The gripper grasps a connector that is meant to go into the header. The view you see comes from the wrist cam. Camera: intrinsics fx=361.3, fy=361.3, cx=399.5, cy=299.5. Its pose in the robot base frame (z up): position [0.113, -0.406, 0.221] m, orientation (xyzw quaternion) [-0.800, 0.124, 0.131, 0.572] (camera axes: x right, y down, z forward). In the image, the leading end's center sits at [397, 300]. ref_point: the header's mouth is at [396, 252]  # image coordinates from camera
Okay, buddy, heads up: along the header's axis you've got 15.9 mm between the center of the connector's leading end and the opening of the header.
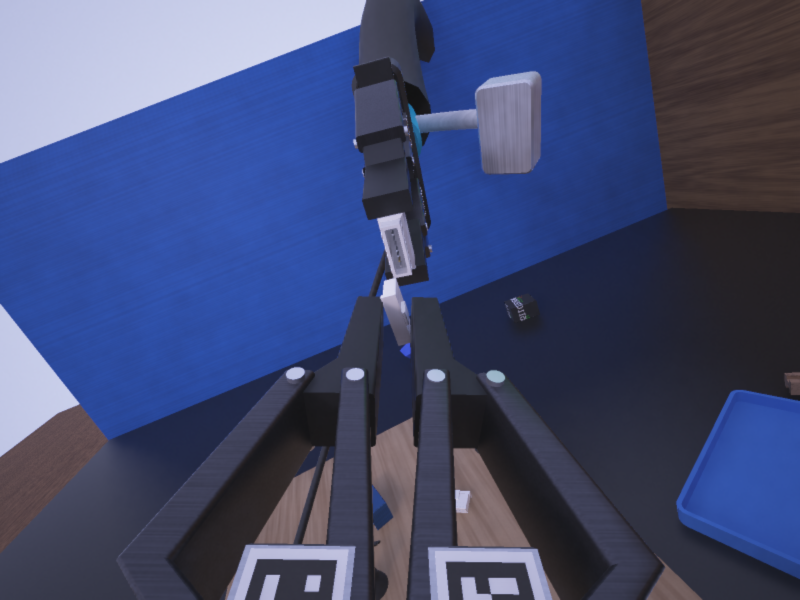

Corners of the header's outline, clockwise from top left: [384, 230], [397, 227], [408, 272], [396, 275]
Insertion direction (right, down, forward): [0.01, -0.51, 0.86]
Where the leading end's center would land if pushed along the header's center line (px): [398, 282]
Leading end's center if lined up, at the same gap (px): [395, 268]

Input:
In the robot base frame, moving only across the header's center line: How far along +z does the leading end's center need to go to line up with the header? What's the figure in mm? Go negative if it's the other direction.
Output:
13.5

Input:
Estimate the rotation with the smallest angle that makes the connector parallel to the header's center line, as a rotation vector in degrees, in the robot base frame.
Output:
[1, 0, -1]

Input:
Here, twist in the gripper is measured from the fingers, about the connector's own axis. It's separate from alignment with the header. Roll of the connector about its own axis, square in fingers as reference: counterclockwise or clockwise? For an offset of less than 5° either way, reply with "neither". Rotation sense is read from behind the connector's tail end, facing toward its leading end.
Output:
Counterclockwise

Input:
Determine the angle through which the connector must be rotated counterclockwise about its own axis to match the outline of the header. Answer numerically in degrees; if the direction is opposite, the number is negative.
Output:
-4

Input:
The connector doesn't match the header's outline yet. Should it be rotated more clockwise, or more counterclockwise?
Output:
It should be rotated more clockwise.

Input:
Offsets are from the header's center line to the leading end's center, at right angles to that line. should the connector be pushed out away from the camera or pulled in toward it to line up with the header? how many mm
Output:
pulled in toward the camera, 14.5 mm

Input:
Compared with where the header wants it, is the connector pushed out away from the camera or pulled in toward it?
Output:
Pushed out
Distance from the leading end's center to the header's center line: 14.5 mm
